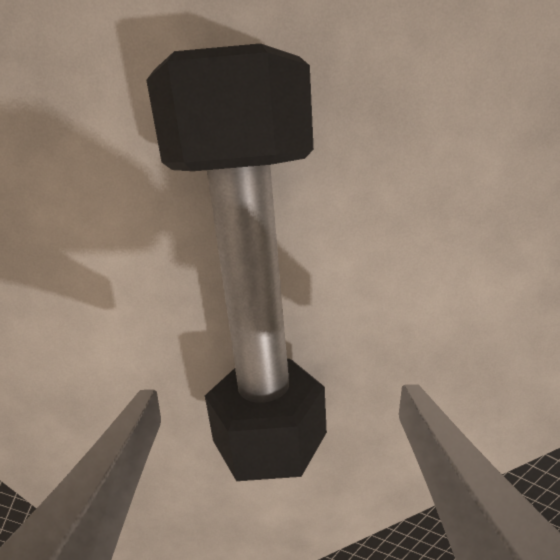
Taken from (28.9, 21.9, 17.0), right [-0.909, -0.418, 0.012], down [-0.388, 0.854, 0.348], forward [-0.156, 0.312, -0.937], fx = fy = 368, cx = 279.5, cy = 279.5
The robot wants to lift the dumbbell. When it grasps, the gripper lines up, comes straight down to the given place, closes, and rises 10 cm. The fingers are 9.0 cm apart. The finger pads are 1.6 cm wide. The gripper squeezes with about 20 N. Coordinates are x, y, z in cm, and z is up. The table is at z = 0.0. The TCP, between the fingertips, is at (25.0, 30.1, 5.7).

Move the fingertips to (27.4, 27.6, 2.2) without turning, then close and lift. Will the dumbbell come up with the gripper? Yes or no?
Yes

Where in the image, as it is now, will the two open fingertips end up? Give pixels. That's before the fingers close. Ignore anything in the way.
(146, 288) and (355, 284)

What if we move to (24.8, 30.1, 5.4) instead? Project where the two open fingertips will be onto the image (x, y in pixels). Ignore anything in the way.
(165, 400) and (400, 396)
